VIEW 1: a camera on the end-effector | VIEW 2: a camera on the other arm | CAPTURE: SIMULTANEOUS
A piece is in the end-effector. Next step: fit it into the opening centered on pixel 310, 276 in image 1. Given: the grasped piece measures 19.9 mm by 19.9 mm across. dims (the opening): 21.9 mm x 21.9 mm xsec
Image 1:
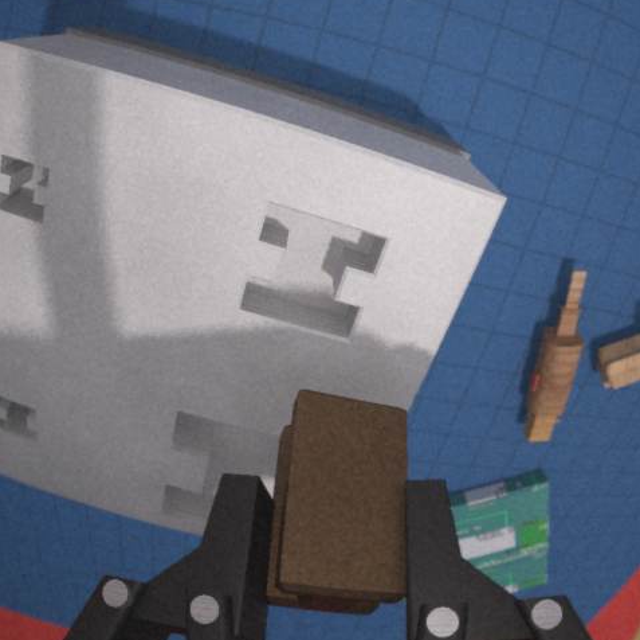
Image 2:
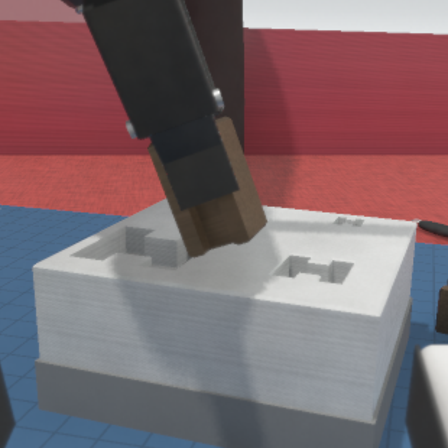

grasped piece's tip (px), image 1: (340, 420)
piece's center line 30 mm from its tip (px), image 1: (331, 573)
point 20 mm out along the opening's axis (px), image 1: (309, 334)
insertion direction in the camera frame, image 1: [-0.15, -0.40, 0.90]
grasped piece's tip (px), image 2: (230, 241)
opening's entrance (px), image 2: (314, 267)
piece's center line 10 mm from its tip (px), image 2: (219, 210)
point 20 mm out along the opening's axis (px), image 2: (317, 206)
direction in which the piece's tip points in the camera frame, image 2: [0.33, 0.92, 0.19]
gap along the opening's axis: 0.94 cm
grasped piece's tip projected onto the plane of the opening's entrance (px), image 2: (230, 271)
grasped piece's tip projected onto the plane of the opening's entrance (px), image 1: (337, 390)
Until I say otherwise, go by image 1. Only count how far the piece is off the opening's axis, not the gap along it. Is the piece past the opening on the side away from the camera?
Yes
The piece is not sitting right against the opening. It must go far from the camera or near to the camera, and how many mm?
Near to the camera, by 26.2 mm.
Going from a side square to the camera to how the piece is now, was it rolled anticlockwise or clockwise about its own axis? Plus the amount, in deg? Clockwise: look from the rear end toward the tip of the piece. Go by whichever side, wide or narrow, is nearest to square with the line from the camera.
clockwise, 13°
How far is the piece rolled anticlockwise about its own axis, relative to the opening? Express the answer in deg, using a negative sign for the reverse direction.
2
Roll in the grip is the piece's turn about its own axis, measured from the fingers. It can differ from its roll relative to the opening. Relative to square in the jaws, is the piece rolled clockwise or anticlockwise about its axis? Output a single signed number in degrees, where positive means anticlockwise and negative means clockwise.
-20
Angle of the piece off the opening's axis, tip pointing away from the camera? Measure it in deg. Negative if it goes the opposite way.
-21
